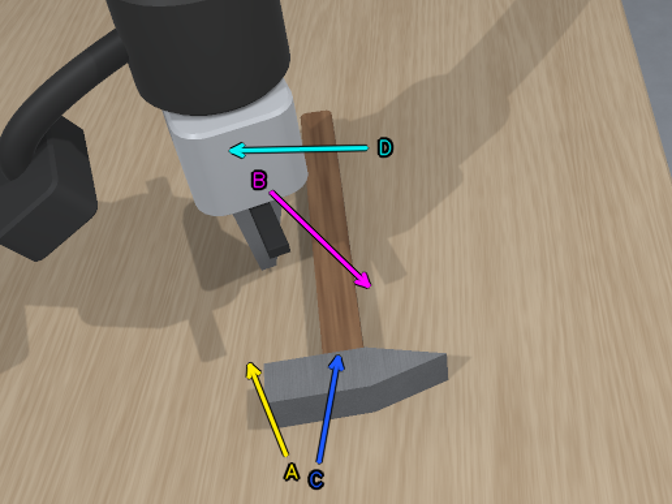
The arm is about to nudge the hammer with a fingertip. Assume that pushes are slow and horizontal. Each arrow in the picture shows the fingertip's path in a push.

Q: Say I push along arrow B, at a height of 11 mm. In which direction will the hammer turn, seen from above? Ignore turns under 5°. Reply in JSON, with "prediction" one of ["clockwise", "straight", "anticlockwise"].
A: {"prediction": "clockwise"}
